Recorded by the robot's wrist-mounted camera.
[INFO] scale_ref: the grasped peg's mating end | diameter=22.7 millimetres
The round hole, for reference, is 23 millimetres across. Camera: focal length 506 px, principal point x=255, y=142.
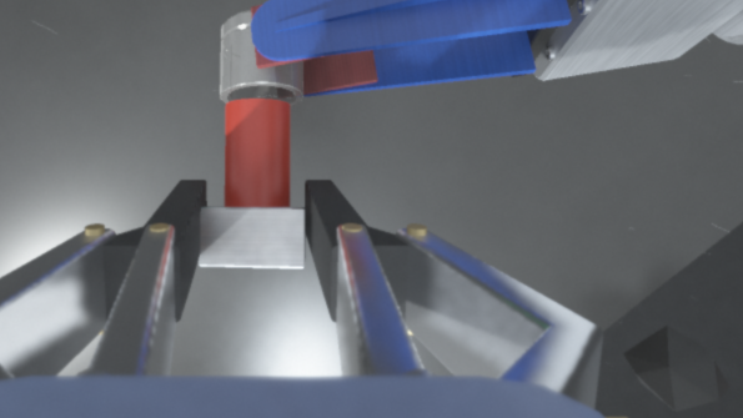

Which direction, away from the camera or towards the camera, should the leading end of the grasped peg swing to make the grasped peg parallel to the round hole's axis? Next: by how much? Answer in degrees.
8° away

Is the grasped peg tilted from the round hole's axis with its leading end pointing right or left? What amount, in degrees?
1° right
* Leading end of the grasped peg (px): x=258, y=105
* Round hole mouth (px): x=261, y=98
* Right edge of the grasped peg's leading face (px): x=290, y=105
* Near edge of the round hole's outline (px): x=261, y=86
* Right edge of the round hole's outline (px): x=293, y=98
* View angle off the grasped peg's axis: 79°
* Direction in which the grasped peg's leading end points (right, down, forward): [0.01, -0.99, 0.12]
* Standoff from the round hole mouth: 3.6 mm
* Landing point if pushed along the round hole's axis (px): x=258, y=95
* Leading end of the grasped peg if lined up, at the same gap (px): x=261, y=107
